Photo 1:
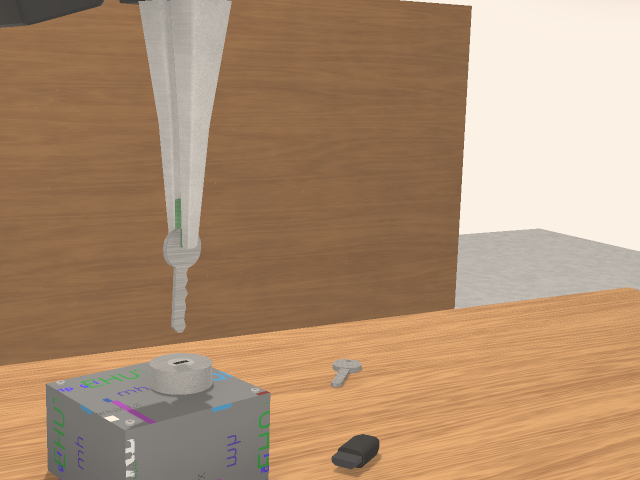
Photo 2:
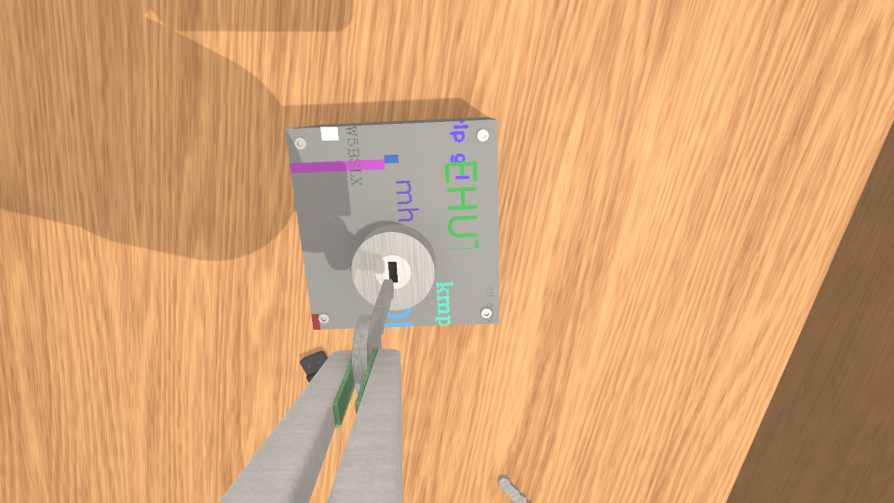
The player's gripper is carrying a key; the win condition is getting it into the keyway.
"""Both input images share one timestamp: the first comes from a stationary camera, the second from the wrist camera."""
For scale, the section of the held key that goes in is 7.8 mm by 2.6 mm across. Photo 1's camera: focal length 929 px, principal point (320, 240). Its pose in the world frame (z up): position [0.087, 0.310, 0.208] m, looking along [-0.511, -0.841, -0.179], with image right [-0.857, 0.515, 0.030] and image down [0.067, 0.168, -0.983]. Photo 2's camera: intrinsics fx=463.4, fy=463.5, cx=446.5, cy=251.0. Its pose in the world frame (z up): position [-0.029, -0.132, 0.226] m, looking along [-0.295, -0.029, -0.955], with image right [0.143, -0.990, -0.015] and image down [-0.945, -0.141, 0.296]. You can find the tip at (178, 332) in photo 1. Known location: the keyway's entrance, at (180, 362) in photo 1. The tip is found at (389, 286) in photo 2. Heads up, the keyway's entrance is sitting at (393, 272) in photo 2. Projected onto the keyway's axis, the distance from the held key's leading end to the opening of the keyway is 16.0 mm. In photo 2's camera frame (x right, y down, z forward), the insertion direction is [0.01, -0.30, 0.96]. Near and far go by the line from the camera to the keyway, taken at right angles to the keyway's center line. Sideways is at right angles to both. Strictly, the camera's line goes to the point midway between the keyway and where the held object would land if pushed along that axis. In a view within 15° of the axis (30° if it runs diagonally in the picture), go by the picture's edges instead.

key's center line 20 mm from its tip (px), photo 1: (180, 293)
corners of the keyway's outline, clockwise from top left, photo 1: (172, 363), (185, 360), (189, 361), (175, 364)
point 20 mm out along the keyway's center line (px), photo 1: (180, 324)
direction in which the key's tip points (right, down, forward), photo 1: [-0.06, 0.99, 0.15]
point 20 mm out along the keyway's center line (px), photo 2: (385, 292)
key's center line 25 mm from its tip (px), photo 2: (379, 320)
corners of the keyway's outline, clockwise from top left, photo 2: (387, 261), (396, 261), (398, 282), (389, 282)
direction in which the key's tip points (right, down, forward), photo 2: [0.01, -0.34, 0.94]
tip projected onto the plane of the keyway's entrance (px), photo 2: (395, 270)
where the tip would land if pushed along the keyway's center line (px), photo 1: (178, 362)
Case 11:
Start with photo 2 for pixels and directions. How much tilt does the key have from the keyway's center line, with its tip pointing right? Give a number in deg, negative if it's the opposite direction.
-1
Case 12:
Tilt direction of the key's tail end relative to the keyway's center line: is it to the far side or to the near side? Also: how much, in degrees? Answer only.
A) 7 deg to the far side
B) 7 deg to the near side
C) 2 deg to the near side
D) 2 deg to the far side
D
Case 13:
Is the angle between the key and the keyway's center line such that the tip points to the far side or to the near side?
near side
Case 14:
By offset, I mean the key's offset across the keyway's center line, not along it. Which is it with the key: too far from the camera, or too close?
Too close to the camera, 0.9 mm.
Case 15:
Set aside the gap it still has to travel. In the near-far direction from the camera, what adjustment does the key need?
Move it farther from the camera.
